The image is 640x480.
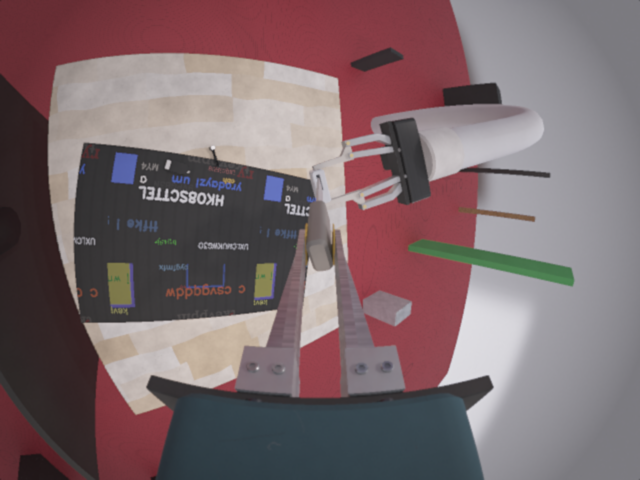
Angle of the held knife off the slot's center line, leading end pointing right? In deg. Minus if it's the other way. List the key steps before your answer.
Leading end at (319, 182)
50 mm back along its center line: (319, 202)
If it were straight, that would be at (327, 187)
The difference has a component of 6.8 px left
At about 1.22 px/mm, that's 6.8 / 1.22 = 5.6 mm
Its rear end leans asin(5.6 / 50) = 6° that way, so its leading end points right
Answer: 6
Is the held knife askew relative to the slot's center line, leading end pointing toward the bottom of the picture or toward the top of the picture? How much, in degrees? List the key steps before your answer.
Leading end at (319, 182)
50 mm back along its center line: (319, 202)
If it were straight, that would be at (327, 187)
The difference has a component of 15.3 px toward the bottom of the picture
At about 1.21 px/mm, that's 15.3 / 1.21 = 12.6 mm
Its rear end leans asin(12.6 / 50) = 15° that way, so its leading end points toward the top of the picture
Answer: up, 15°
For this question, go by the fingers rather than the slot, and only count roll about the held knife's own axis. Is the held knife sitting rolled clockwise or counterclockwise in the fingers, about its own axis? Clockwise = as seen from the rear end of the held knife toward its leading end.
counterclockwise
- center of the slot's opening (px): (319, 182)
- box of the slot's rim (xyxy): [315, 174, 323, 190]
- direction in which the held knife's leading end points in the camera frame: [0.00, -0.54, 0.84]
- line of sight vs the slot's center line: 8°
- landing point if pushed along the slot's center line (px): (317, 180)
